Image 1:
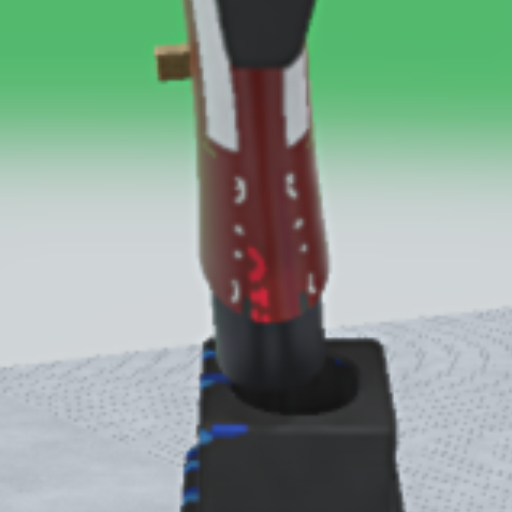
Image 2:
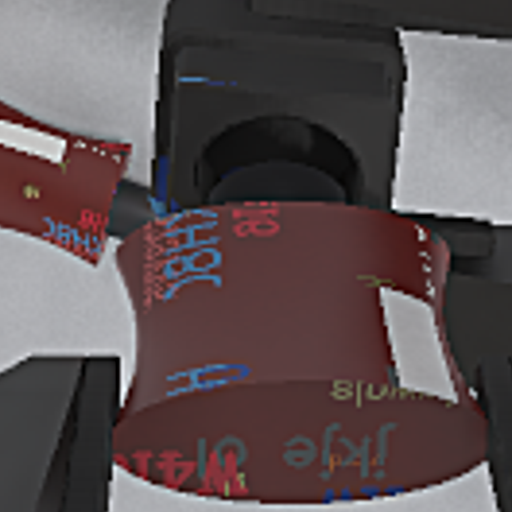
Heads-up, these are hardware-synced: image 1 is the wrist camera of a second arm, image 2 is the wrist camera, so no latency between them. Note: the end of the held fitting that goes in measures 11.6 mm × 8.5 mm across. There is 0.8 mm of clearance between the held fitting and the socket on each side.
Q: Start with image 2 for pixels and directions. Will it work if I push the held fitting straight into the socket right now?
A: Not yet. Tilt the held fitting's rear end 5° toward the viewer, pivoting on its tip. Twist it 4° clockwise, as seen from its rear end. Shift the held fitting 2 mm toward the viewer. Then guide it straight in.
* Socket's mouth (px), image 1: (295, 378)
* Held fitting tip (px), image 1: (271, 360)
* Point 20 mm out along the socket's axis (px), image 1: (301, 125)
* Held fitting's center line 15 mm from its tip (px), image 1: (257, 175)
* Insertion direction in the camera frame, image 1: [-0.02, 0.89, 0.46]
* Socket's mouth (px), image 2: (279, 178)
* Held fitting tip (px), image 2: (277, 206)
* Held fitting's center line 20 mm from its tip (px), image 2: (290, 326)
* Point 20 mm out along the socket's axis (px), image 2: (283, 272)
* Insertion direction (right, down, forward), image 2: [-0.04, -0.41, 0.91]
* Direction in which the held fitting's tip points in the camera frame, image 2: [-0.07, -0.49, 0.87]
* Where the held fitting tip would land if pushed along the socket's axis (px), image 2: (277, 199)
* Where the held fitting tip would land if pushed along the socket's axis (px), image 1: (271, 378)
